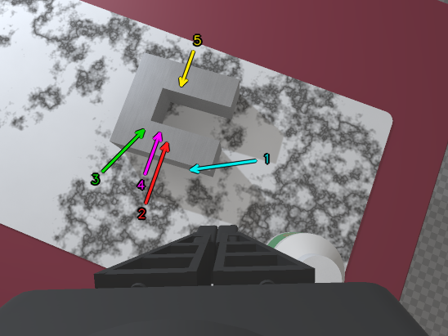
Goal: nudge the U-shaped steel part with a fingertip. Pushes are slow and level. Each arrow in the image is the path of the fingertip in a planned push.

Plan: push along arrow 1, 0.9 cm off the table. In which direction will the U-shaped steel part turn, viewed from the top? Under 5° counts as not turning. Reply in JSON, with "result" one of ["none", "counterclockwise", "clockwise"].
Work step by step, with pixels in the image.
The push goes from (255, 160) to (191, 169).
In the image, it goes mostly left.
The center of mass is at (174, 114).
The push's line passes below the center of mass.
Pushing left, below the center of mass, turns it clockwise.
Answer: {"result": "clockwise"}
